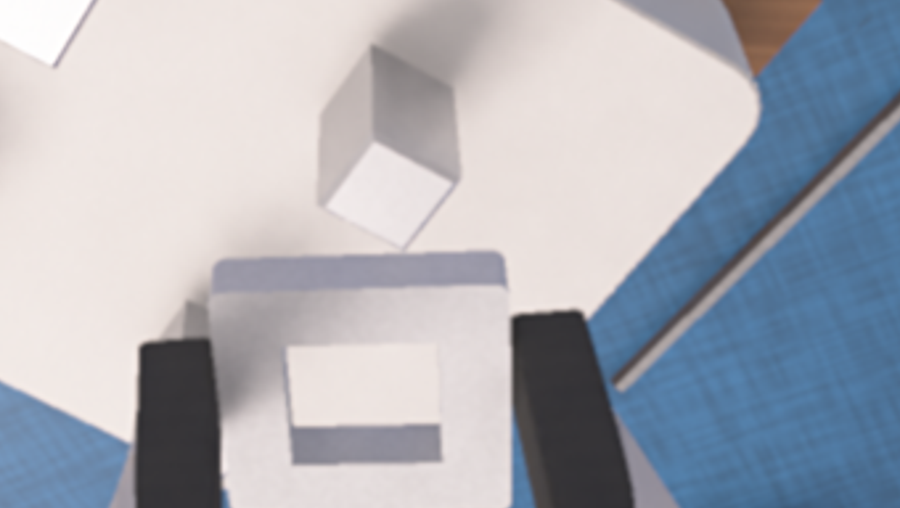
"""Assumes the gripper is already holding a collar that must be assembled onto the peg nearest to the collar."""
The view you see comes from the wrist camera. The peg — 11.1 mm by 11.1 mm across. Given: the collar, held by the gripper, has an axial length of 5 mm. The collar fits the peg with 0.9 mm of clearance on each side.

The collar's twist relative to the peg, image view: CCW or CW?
CCW
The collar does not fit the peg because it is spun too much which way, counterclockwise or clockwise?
counterclockwise
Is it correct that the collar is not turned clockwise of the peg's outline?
Yes
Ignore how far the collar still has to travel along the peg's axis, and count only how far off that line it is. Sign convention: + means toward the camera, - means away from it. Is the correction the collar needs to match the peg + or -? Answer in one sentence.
The correction is -.
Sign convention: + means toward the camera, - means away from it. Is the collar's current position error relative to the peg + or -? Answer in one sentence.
The error is +.
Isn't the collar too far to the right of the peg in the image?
No
